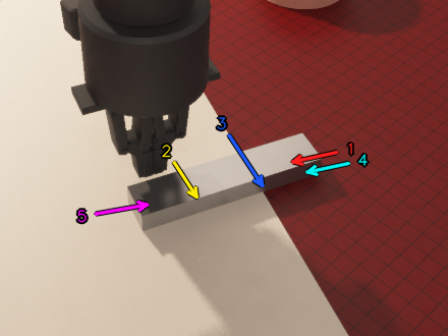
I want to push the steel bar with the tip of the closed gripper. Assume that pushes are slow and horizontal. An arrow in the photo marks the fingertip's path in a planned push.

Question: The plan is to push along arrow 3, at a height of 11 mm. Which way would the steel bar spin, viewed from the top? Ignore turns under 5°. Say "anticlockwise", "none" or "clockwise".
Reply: clockwise
